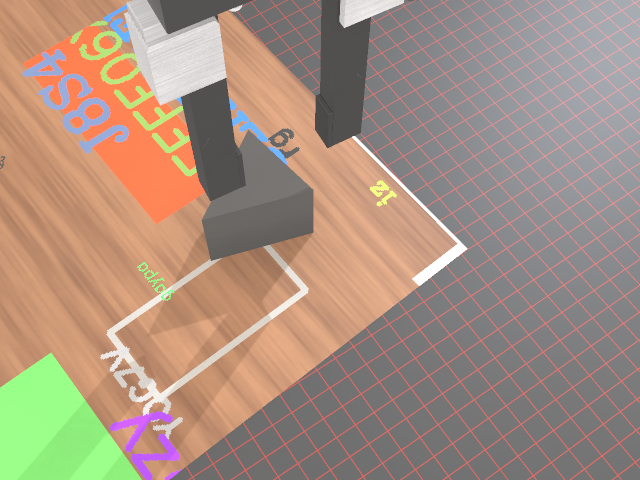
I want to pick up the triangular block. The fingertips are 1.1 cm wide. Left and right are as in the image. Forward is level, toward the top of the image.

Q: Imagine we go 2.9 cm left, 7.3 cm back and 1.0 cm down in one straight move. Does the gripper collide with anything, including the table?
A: No
